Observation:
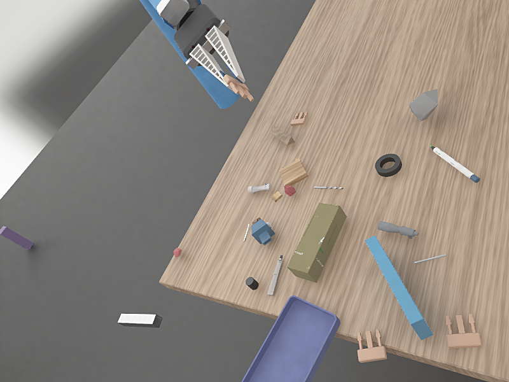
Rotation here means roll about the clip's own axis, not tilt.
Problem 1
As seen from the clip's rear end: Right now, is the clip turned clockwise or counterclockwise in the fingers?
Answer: Clockwise
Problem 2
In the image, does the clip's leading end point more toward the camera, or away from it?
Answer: Toward
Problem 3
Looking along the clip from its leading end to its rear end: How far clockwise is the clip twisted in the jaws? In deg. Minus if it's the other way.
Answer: -10
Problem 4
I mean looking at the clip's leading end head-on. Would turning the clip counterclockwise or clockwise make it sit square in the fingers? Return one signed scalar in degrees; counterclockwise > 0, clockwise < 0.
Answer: -10
